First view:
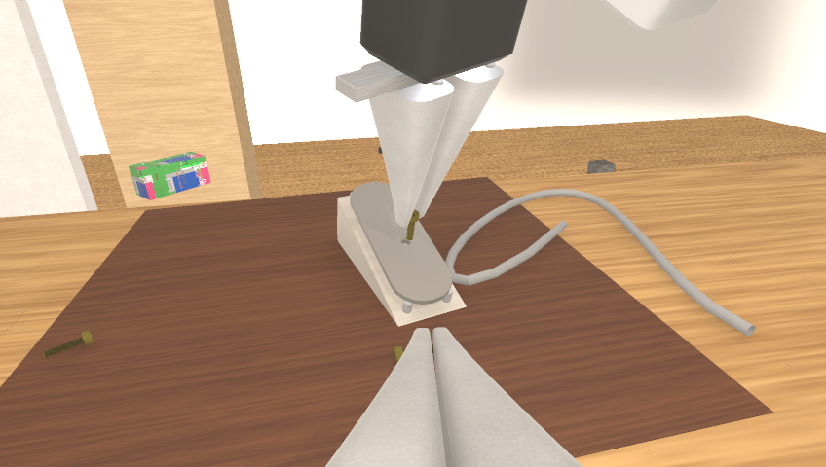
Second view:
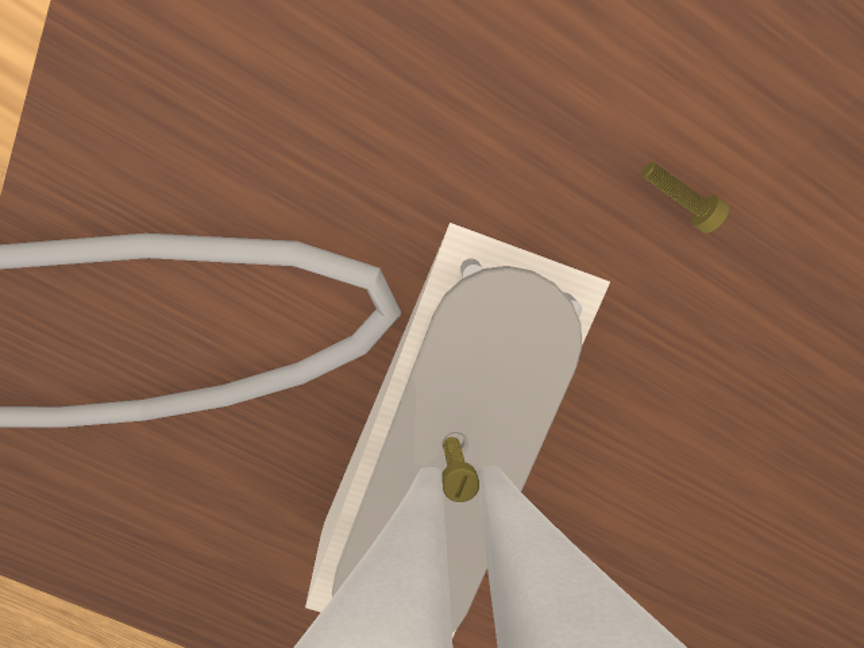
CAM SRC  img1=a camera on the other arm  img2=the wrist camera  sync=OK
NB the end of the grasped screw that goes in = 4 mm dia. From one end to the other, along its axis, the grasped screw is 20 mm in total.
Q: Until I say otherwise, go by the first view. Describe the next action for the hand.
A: Shift the grasped screw 2 mm to the left. Then push it straight in.
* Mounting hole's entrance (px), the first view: (405, 241)
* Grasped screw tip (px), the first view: (409, 238)
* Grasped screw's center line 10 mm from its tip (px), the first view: (411, 226)
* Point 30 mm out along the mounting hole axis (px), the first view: (411, 202)
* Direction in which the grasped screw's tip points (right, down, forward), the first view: [-0.09, 0.71, 0.70]
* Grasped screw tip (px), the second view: (451, 444)
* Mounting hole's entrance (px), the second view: (455, 443)
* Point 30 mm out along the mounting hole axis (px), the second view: (465, 510)
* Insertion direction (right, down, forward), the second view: [-0.03, -0.27, 0.96]
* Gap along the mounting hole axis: 4 mm
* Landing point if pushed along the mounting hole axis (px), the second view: (450, 437)
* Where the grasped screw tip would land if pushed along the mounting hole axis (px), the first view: (408, 242)
